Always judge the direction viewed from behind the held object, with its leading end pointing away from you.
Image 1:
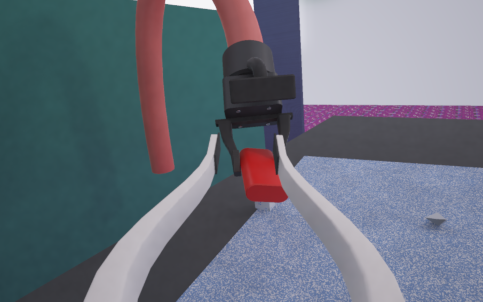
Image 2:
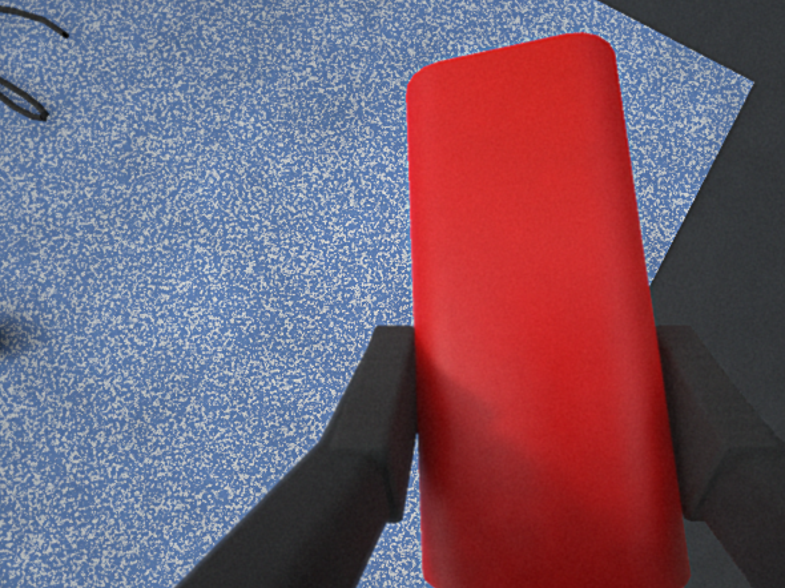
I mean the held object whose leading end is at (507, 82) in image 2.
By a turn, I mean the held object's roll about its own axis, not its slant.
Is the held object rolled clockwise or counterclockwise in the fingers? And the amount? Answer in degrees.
12° counterclockwise
